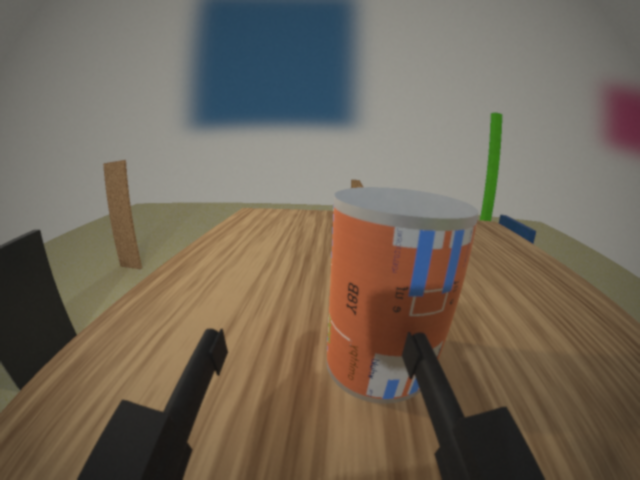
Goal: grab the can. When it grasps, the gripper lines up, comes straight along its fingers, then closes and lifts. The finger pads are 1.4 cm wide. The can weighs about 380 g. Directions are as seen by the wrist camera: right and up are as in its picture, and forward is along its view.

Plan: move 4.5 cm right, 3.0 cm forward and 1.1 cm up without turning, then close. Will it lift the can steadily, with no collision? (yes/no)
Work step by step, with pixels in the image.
Open fingertips: [327, 302] and [461, 299]
Their height above the table: 5.7 cm
Way in: clear.
The fingers overlap it by 2.6 cm from their tips.
Width at the pads: 6.9 cm
Once gripped, the pads press on it about 20° from head-on.
Weight: about 380 g
Center of mass: [393, 293]
The pads can hold that.
Answer: yes
